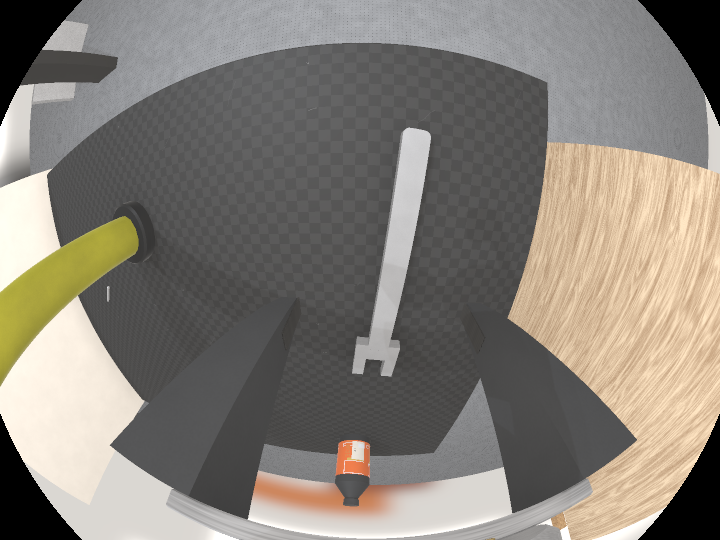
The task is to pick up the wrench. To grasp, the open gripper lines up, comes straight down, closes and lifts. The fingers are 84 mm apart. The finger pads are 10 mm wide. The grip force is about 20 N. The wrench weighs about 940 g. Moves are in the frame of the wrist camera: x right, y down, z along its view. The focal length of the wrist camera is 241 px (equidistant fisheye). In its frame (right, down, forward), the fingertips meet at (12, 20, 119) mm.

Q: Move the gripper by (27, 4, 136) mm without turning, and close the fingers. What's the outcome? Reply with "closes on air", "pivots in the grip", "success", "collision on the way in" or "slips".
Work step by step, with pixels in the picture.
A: Open fingertips: (356, 290) and (433, 292)
Their height above the table: 8 mm
Way in: clear.
The fingers overlap it by 6 mm from their tips.
Width at the pads: 25 mm
Once gripped, the pads press on it head-on.
Weight: about 940 g
Center of mass: (389, 289), 2 mm horizontally from the middle of where it's gripped
The pads can hold that.
Answer: success
